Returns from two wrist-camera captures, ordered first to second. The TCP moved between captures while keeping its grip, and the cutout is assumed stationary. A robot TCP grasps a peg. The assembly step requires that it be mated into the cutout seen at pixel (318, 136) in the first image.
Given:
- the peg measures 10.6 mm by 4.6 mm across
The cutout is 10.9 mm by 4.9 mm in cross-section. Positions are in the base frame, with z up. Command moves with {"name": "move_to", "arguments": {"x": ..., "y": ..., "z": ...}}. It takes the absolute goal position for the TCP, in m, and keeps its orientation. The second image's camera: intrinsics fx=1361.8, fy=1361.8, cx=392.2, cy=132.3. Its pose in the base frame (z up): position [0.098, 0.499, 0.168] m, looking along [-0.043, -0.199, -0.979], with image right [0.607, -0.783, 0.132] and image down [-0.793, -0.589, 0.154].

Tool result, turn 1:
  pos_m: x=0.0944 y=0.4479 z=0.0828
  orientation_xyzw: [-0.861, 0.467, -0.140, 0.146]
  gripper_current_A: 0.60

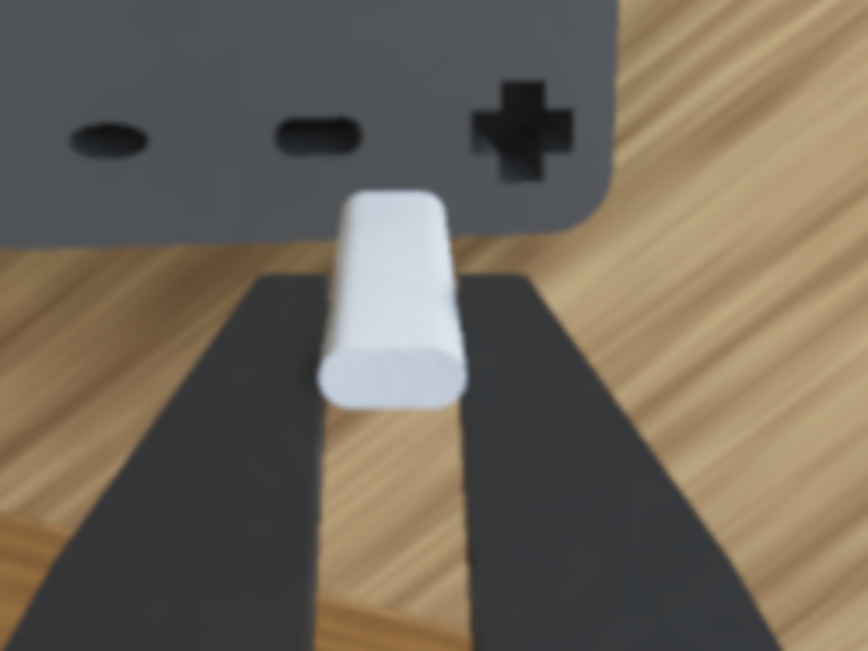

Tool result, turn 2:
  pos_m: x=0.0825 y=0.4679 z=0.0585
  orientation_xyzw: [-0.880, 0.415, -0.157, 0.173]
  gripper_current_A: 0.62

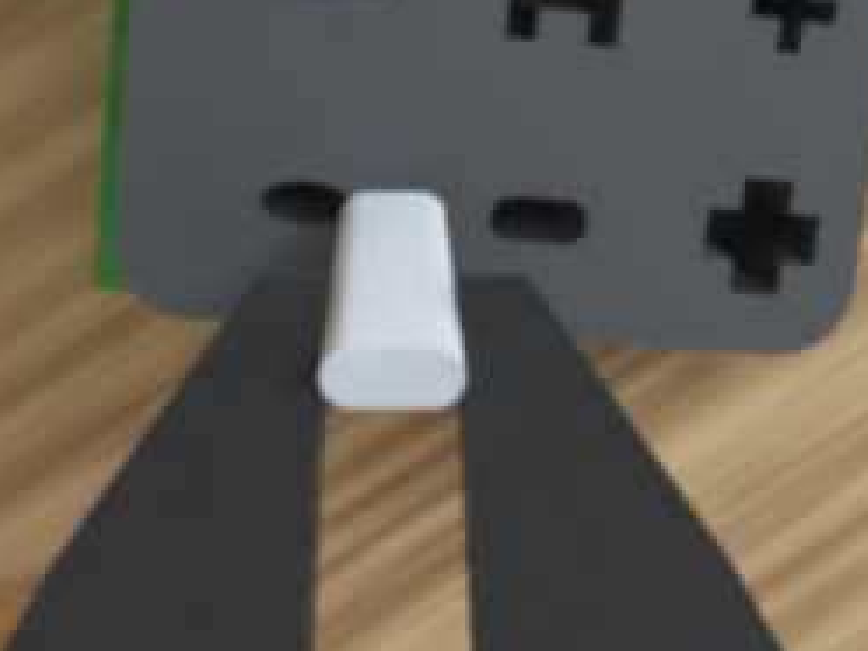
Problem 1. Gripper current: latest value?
0.62 A
